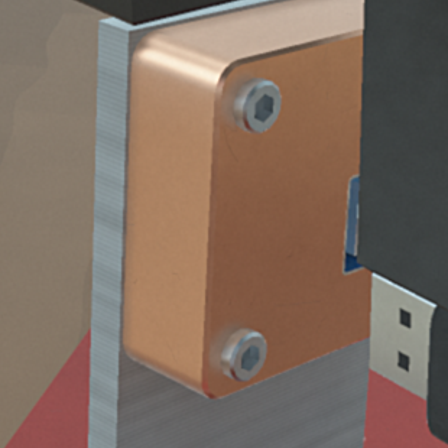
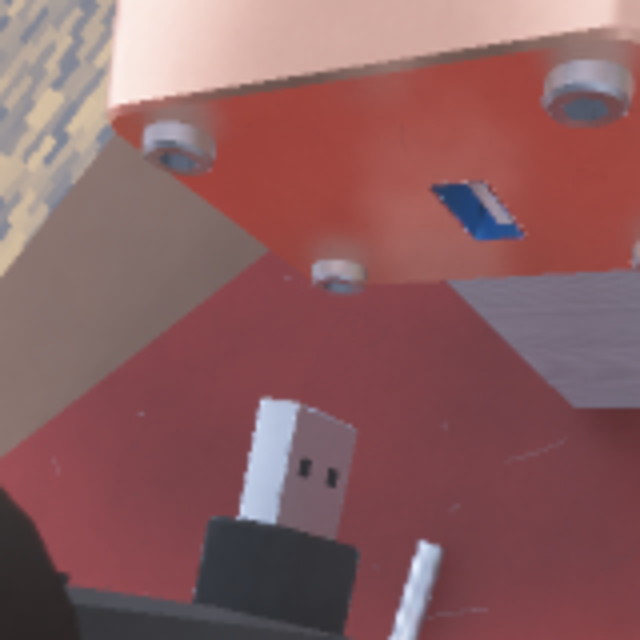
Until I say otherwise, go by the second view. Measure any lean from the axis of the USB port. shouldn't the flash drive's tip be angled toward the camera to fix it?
no
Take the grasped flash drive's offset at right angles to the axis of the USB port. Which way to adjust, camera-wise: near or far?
Near.
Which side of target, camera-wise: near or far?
Far.
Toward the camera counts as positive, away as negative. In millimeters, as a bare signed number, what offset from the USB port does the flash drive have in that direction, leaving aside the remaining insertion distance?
-8.2
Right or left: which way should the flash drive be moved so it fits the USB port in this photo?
right
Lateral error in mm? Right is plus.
-13.9 mm
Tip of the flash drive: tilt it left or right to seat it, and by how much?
Left by 5°
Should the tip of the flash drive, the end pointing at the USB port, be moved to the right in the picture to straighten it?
No
